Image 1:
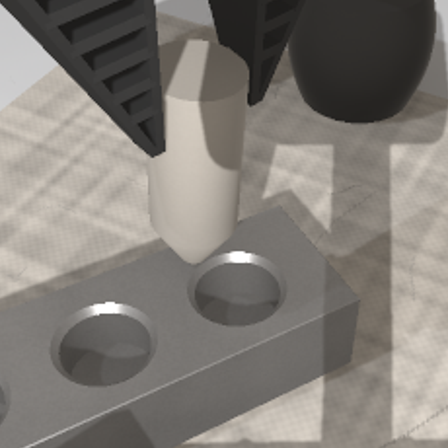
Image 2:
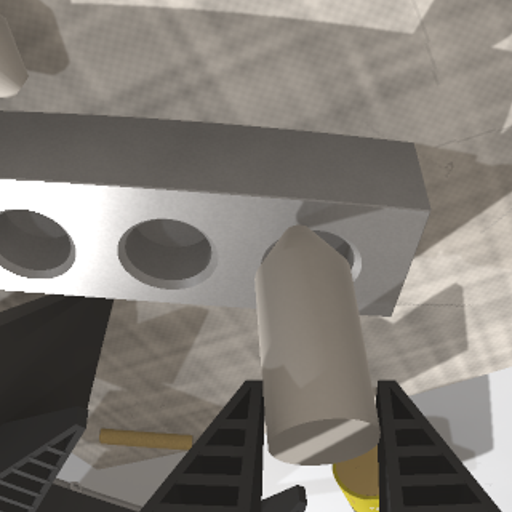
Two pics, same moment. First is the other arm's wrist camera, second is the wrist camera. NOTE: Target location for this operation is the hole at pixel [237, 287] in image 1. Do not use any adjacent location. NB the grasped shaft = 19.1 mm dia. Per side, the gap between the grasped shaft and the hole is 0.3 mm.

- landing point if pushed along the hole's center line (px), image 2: (297, 226)
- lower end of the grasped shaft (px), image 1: (193, 254)
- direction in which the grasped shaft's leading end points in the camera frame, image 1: [-0.12, 0.58, 0.81]
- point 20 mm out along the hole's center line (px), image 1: (234, 221)

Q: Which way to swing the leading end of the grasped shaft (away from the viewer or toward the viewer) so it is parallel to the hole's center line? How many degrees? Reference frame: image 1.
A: 1.1 degrees toward

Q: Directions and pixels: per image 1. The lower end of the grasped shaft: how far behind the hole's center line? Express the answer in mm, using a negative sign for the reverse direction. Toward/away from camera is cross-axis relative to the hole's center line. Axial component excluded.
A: 9.1

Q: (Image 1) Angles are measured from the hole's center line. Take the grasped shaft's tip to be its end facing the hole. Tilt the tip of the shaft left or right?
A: Right
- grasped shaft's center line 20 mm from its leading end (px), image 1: (194, 186)
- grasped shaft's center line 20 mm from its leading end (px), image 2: (307, 313)
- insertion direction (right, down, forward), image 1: [-0.03, 0.59, 0.81]
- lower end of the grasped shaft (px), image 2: (297, 234)
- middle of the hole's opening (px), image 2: (311, 266)

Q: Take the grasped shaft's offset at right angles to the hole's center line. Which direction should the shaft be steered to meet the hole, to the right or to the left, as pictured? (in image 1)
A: It should be steered to the right.

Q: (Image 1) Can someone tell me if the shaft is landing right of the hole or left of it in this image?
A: It's landing left of it.
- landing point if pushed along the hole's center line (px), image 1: (194, 262)
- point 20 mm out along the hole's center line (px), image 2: (315, 338)
